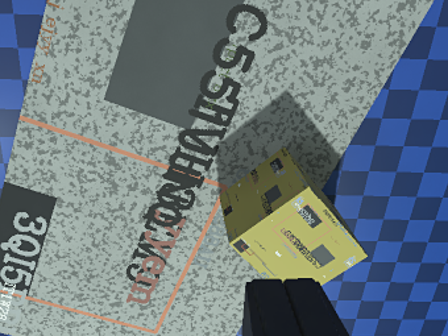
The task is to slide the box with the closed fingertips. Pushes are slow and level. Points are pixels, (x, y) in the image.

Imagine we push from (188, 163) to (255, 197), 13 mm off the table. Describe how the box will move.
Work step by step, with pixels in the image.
In the image, it goes mostly right.
The center of mass is at (287, 223). Projected to the push's height, it's at (281, 209).
The push's line passes through the center of mass.
Pushing right, through the center of mass, slides it with almost no turn.
Answer: It slides along with almost no turn.
